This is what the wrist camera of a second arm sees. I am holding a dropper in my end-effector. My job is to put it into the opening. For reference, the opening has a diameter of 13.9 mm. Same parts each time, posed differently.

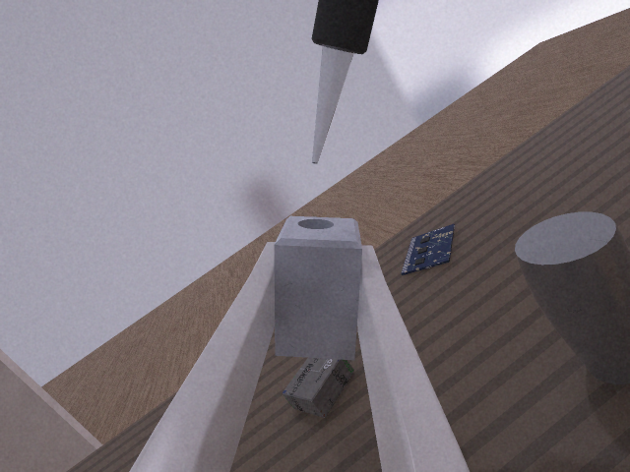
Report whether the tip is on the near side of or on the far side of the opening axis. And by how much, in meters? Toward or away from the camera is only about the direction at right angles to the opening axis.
far side, 0.0026 m

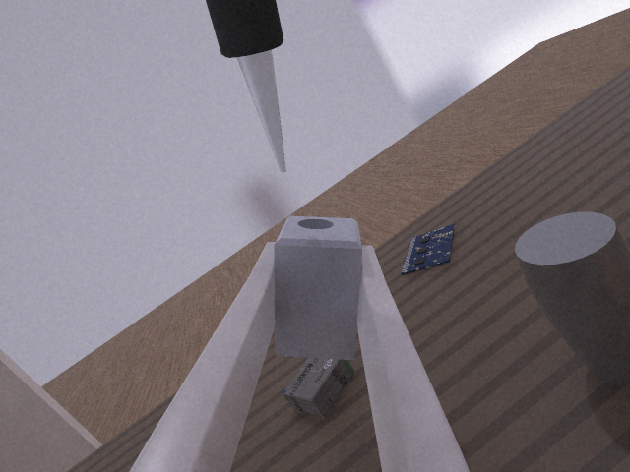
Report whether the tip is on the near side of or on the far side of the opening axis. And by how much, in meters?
near side, 0.0061 m

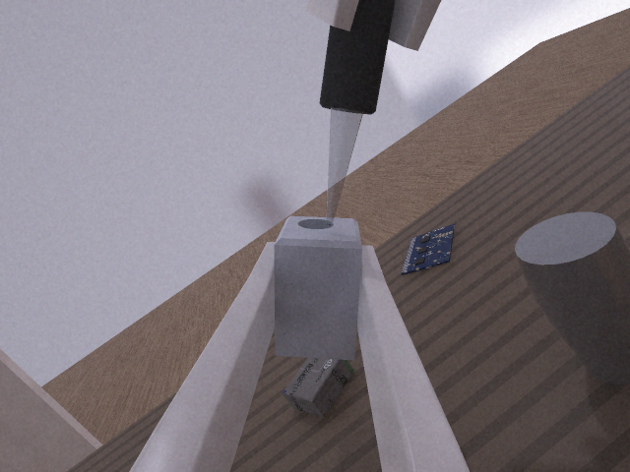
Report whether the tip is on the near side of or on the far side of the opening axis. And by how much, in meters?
near side, 0.0105 m

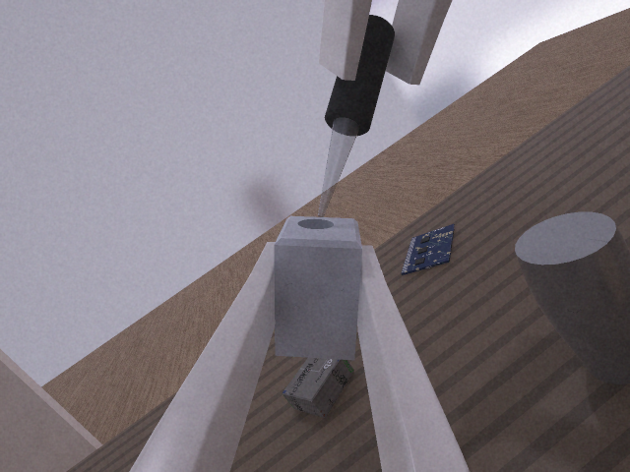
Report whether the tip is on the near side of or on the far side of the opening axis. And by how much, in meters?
near side, 0.0020 m

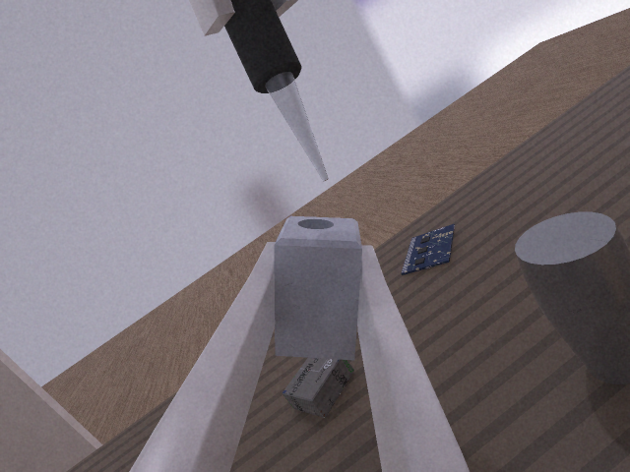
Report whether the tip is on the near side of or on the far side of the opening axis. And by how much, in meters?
near side, 0.0051 m

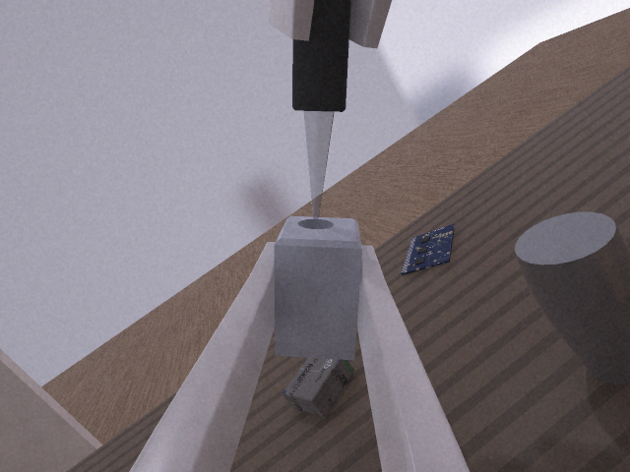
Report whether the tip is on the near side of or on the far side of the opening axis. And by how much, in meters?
0.0000 m

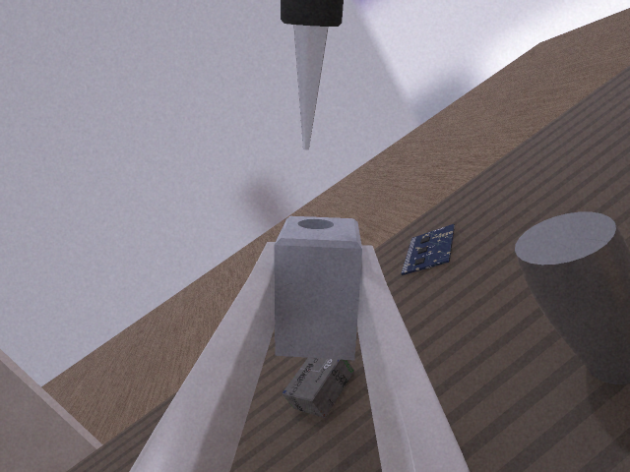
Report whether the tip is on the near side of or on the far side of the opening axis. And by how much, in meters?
near side, 0.0010 m
